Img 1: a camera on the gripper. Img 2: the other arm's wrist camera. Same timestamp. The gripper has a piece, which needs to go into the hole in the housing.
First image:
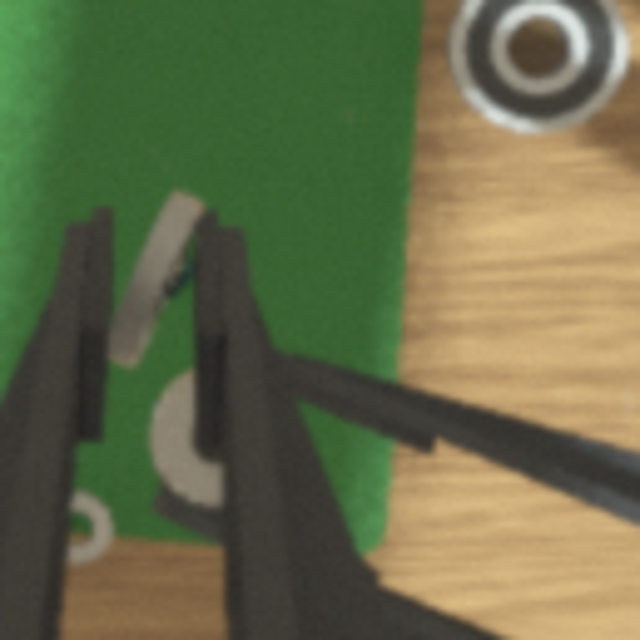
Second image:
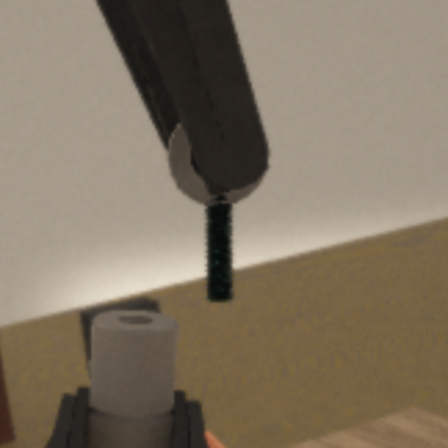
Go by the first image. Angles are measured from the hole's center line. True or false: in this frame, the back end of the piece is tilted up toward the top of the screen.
False
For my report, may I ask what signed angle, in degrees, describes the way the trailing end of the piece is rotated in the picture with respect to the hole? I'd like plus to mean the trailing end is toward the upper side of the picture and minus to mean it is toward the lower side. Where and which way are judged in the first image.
-3.7°
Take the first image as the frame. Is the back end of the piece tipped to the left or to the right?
left
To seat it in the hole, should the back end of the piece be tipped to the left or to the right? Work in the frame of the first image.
right
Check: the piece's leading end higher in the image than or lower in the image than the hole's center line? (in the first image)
higher
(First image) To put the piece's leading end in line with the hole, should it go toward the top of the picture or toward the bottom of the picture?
down
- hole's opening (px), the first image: (217, 438)
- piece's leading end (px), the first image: (171, 270)
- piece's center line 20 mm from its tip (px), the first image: (157, 277)
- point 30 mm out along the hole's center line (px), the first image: (224, 458)
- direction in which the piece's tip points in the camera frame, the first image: [0.11, 0.02, 0.99]
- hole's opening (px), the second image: (135, 319)
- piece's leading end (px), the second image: (220, 299)
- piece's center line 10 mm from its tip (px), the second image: (219, 242)
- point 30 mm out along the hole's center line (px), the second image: (145, 132)
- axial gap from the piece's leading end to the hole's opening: 1 mm
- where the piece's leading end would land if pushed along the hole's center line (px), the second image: (219, 307)
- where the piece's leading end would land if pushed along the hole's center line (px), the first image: (171, 270)
